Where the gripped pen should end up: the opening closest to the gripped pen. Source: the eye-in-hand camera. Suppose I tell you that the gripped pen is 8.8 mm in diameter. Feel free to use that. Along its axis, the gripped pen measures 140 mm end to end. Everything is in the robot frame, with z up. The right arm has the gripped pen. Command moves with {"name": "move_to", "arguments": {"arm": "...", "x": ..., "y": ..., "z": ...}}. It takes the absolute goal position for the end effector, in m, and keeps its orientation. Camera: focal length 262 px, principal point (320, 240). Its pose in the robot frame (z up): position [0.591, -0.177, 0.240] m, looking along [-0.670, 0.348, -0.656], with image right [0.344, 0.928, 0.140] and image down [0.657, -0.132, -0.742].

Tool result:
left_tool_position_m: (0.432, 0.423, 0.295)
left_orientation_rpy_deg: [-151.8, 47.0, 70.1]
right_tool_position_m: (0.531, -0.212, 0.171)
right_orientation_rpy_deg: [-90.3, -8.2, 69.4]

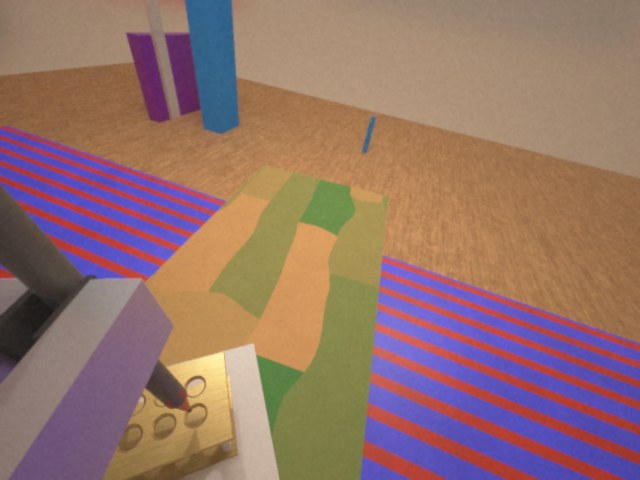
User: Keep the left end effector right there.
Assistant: {"name": "move_to", "arguments": {"arm": "left", "x": 0.432, "y": 0.423, "z": 0.295}}

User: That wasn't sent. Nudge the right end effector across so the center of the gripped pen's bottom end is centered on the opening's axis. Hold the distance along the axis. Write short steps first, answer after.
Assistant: Now at (0.531, -0.212, 0.171)
Move by (-0.001, 0.001, 0.000)
x: 0.531 - 0.001 = 0.530
y: -0.212 + 0.001 = -0.211
z: 0.171 + 0.000 = 0.171
=> {"name": "move_to", "arguments": {"arm": "right", "x": 0.530, "y": -0.211, "z": 0.171}}
